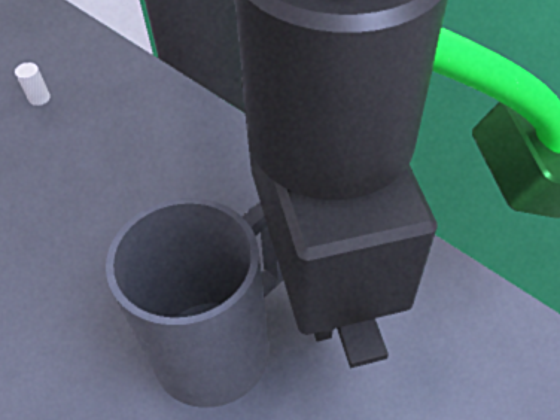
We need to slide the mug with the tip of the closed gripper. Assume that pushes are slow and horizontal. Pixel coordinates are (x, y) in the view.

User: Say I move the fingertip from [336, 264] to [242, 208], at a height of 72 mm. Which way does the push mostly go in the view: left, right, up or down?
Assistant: left

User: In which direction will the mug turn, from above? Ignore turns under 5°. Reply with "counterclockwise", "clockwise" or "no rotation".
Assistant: counterclockwise
